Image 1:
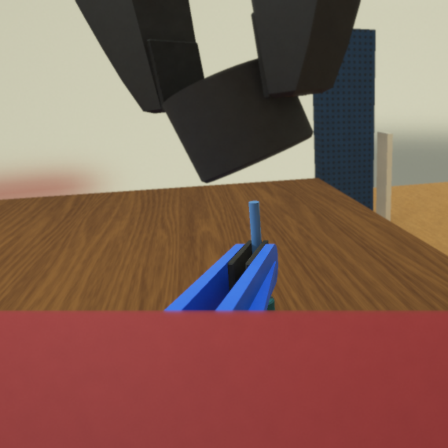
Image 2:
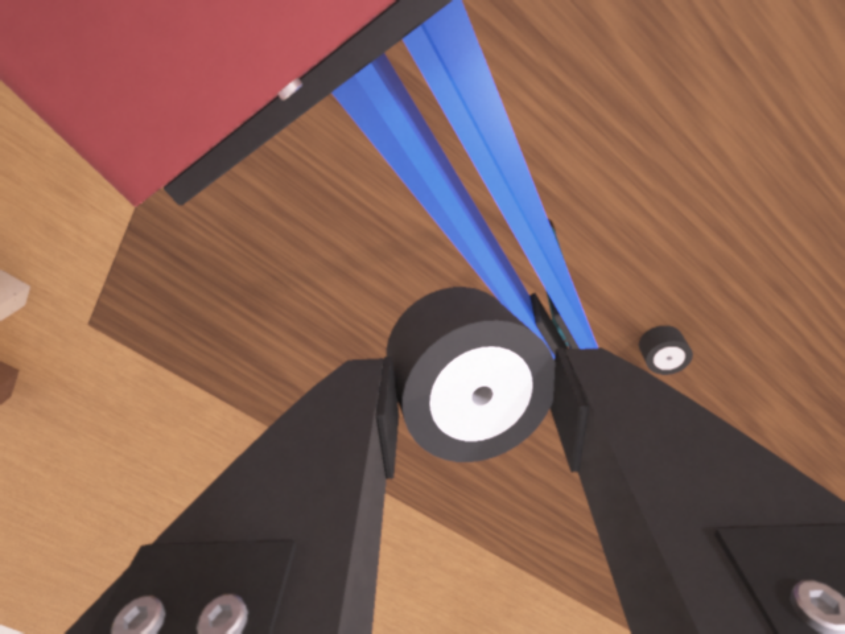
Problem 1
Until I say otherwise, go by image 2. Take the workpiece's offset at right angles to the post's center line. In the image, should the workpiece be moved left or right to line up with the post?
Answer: Right
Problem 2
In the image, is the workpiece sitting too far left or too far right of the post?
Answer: Left
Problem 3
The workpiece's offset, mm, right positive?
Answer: -31.6 mm
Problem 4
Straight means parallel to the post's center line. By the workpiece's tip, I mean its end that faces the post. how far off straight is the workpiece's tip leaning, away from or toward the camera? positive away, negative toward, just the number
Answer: +7°
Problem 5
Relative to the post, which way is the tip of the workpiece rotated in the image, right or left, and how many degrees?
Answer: Left, 22 degrees
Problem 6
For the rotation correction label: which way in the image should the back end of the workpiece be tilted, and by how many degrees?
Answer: Left, 22°
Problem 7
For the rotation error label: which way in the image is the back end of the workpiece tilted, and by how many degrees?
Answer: Right, 22°
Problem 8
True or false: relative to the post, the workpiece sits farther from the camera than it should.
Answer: False
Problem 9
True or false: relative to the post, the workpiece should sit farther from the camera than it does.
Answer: True
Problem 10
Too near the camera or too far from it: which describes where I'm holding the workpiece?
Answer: Too near the camera.
